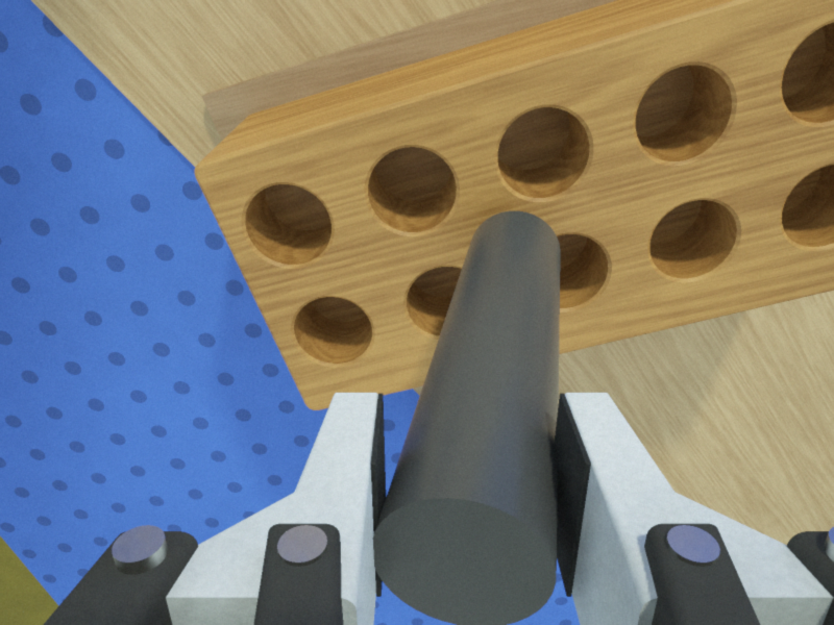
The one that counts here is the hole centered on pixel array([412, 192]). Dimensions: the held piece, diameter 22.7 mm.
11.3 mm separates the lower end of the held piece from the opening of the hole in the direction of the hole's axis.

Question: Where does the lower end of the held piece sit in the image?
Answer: [514, 253]
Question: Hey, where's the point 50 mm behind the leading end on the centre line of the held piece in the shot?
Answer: [495, 362]
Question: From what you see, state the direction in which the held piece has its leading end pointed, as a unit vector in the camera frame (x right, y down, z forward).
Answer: [0.20, -0.48, 0.85]
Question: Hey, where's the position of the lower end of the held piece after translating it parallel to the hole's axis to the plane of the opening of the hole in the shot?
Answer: [508, 236]
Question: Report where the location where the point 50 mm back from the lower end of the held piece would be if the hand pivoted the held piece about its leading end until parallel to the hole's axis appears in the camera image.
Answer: [549, 368]
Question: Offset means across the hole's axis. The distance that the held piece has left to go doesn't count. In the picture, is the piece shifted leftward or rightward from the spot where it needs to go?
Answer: It's shifted rightward.
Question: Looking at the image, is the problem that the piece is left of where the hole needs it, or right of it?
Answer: It's right of it.
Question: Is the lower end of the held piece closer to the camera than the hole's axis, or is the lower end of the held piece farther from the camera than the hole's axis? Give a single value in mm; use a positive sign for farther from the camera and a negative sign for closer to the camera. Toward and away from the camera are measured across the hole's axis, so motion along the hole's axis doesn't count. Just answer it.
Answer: 16.4
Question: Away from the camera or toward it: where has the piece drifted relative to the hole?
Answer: Away from it
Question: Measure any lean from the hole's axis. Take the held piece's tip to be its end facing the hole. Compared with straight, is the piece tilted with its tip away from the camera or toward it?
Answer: It's tilted with its tip away from the camera.
